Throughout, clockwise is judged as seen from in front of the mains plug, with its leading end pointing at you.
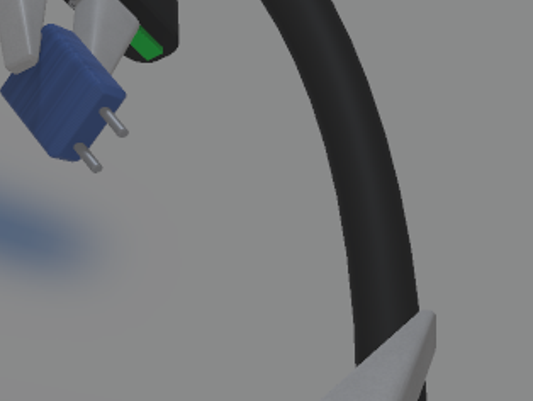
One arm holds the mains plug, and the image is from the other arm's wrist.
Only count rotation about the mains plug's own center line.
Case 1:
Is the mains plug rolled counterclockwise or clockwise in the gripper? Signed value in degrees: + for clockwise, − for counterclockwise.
-17
